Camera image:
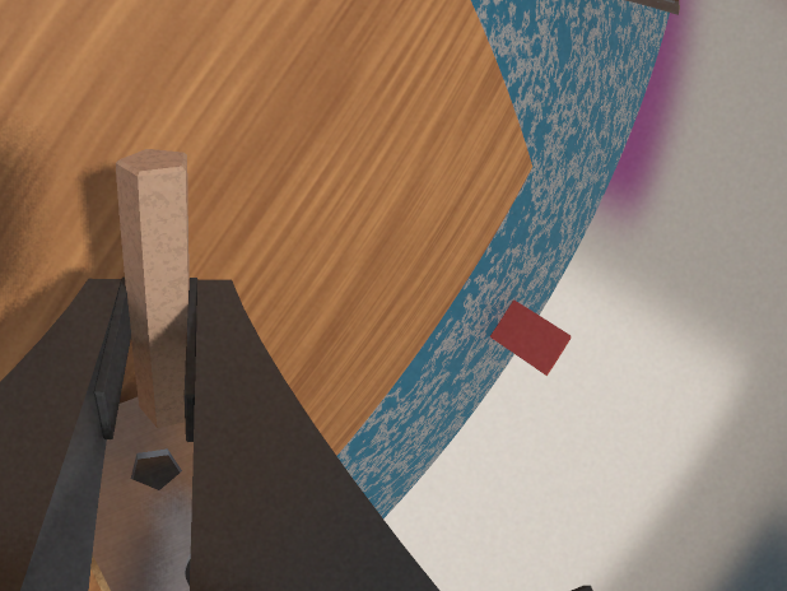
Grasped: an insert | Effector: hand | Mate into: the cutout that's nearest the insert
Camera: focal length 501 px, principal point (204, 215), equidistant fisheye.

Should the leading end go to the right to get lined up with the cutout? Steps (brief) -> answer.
Leading end at (168, 409), cutout at (155, 468)
Gap along the axis ≈ 21.7 mm
Pushed straight in, it lands at (173, 464)
Its miss has a component of 19.0 px to the right
Scale that way ≈ 4.12 px/mm
Offset = 19.0 / 4.12 = 4.6 mm
Answer: No
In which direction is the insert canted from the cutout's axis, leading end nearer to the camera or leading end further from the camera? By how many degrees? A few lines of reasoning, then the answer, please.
If it were straight, the insert would be seen about 40° from end-on
It's seen about 42° from end-on
Its rear end leans 42 - 40 = 2° further from the camera, so its leading end points nearer to the camera
Answer: 2° nearer
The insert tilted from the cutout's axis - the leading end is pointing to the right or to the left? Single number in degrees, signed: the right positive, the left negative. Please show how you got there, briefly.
Leading end at (168, 409)
50 mm back along its center line: (155, 191)
If it were straight, that would be at (149, 196)
The difference has a component of 6.5 px to the right
At about 6.38 px/mm, that's 6.5 / 6.38 = 1.0 mm
Its rear end leans asin(1.0 / 50) = 1° that way, so its leading end points to the left
Answer: -1
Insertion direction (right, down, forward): [0.01, 0.88, 0.47]
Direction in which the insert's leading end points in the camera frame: [0.00, 0.90, 0.44]
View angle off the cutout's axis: 33°
